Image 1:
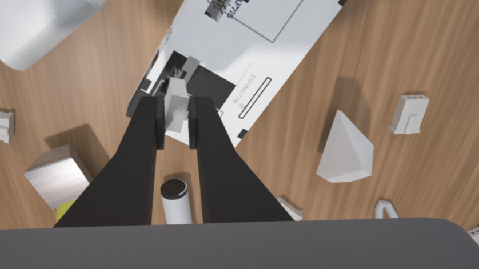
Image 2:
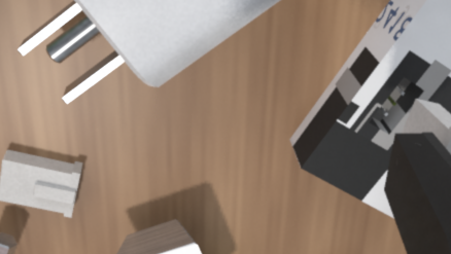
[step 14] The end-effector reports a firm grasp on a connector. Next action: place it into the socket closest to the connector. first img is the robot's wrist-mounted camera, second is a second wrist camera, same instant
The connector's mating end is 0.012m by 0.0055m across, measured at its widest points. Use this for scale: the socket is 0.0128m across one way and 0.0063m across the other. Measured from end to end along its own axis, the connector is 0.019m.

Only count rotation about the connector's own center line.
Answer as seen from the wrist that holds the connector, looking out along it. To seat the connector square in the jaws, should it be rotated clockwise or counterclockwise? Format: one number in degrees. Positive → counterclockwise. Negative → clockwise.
13
